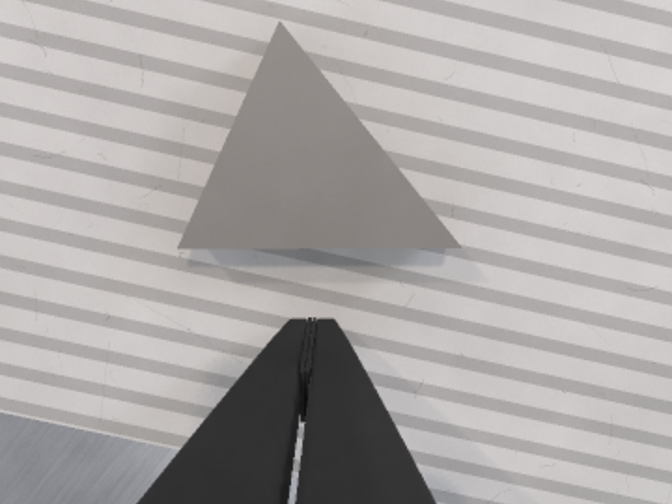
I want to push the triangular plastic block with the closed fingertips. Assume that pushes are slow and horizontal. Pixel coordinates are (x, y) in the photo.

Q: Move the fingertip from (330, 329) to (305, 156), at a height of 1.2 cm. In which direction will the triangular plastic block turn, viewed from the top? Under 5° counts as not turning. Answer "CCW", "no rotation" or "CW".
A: no rotation
